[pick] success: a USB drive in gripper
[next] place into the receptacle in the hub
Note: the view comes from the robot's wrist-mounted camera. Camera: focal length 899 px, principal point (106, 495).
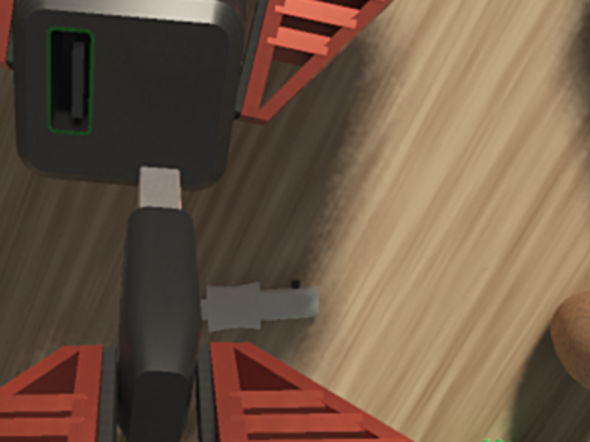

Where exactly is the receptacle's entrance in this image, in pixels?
(70, 83)
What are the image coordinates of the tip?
(154, 215)
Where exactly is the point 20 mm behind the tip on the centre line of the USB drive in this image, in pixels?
(156, 309)
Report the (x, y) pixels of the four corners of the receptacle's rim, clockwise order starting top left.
(49, 29), (91, 32), (88, 132), (50, 129)
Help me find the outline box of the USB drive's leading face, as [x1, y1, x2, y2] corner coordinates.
[131, 165, 179, 262]
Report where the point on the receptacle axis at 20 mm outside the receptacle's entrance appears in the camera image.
(46, 157)
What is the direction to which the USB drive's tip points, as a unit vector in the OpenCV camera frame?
[0.03, -0.70, 0.71]
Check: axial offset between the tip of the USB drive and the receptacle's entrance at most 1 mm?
no
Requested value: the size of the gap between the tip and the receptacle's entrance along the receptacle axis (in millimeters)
18.7 mm
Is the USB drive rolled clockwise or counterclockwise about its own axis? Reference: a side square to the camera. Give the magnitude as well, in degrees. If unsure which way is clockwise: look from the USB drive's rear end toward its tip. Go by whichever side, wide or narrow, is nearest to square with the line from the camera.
clockwise, 6°
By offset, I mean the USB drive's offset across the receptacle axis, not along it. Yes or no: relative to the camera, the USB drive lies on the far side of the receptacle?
Yes
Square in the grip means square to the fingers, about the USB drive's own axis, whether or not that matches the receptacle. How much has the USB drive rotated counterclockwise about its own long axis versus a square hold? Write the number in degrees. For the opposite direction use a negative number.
-6
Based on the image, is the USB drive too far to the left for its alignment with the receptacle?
No
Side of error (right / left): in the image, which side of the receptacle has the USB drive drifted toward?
Right
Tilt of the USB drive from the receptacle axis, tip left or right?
left
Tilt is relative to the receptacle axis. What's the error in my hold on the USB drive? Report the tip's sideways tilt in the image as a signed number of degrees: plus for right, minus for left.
-4°
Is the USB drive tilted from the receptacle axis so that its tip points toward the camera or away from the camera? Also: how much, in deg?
away, 3°
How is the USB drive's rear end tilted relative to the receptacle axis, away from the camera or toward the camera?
toward
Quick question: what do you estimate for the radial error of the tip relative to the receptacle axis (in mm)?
14.5 mm
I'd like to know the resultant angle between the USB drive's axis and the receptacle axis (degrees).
5°
